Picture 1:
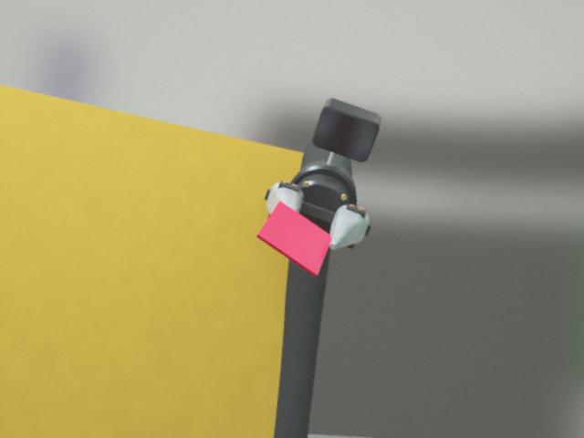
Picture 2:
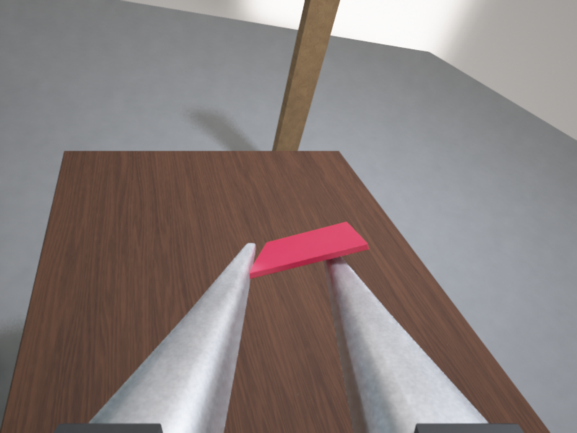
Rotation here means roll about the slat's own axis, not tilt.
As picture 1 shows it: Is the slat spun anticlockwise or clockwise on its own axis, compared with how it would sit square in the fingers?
Clockwise
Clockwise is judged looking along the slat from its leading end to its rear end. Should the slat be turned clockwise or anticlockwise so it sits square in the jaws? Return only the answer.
Anticlockwise
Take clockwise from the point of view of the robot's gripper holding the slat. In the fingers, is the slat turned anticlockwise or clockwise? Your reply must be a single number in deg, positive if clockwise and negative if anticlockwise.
-15.3
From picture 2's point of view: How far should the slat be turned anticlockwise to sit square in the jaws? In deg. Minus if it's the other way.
-15.3
